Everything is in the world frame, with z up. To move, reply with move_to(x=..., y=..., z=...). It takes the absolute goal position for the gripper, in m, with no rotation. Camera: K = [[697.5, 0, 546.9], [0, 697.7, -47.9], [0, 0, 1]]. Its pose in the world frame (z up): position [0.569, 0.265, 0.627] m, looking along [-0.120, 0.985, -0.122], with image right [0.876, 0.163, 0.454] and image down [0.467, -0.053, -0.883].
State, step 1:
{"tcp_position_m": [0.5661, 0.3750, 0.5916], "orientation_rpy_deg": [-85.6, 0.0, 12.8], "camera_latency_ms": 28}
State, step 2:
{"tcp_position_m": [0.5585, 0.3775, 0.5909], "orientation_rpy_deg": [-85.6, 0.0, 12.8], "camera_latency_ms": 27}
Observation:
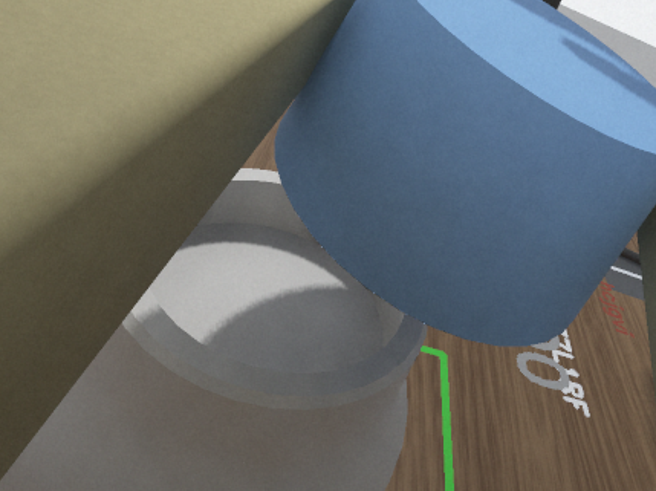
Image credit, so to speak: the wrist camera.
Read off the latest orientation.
[-85.6, 0.0, 12.8]

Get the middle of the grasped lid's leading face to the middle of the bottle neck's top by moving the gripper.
move_to(x=0.5428, y=0.3696, z=0.5740)

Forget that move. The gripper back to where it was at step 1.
move_to(x=0.5661, y=0.3750, z=0.5916)
